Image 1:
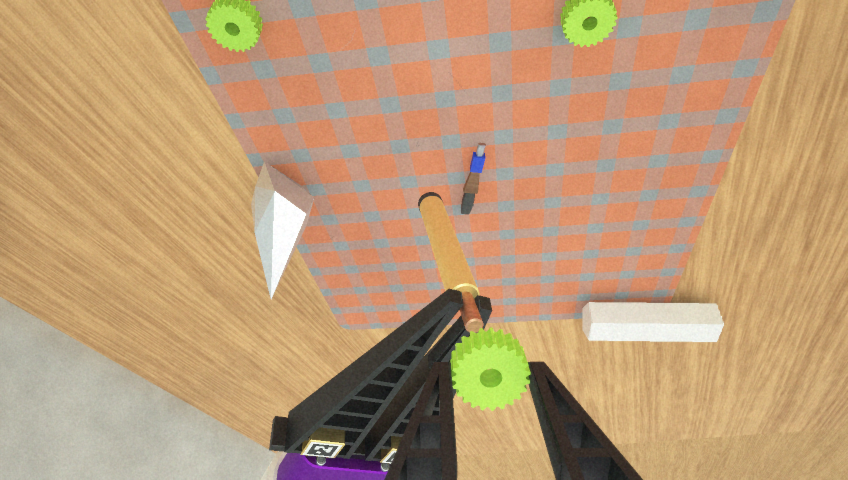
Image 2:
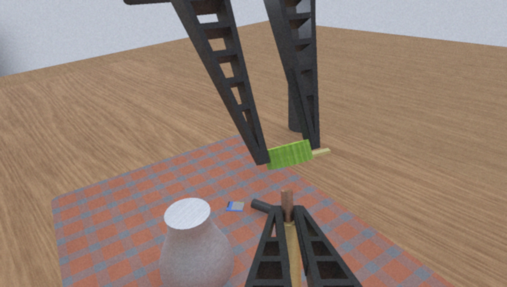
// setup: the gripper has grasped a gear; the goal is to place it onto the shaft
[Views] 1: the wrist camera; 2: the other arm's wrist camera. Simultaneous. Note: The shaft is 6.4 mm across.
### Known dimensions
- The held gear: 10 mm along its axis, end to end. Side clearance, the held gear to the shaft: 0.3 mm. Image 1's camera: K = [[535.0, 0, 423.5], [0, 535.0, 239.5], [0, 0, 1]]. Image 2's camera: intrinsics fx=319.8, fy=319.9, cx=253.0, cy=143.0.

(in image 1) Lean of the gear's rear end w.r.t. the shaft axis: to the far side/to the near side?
near side
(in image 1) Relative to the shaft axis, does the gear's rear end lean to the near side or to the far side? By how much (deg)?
11.9 deg to the near side
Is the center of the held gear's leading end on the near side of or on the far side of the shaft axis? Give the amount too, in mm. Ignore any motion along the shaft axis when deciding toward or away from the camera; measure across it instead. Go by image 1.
3.1 mm to the far side
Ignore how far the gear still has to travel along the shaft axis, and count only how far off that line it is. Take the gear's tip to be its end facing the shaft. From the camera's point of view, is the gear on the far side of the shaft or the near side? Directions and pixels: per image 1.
The far side
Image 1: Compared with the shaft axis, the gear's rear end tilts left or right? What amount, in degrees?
5.5 deg left
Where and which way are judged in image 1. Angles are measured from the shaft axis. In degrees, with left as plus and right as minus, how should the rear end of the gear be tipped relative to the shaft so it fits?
-5.5°
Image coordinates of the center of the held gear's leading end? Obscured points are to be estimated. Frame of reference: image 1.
[487, 360]
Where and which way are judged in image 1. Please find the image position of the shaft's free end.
[474, 326]
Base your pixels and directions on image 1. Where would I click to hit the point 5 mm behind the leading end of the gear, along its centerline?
[489, 369]
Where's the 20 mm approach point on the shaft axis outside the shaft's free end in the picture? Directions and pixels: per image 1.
[489, 367]
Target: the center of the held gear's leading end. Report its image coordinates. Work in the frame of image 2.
[290, 163]
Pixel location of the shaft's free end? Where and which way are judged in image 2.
[286, 189]
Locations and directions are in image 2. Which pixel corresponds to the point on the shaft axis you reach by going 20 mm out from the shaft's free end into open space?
[285, 151]
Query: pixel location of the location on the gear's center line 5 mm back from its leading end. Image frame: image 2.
[287, 154]
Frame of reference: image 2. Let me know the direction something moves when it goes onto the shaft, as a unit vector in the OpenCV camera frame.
[0.05, 0.99, 0.10]
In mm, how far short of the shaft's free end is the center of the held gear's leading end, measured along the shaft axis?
13.9 mm
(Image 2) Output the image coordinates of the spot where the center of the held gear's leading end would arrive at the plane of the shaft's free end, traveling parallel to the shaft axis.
[291, 190]
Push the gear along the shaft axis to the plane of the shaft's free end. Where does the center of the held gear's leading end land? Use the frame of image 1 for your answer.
[477, 332]
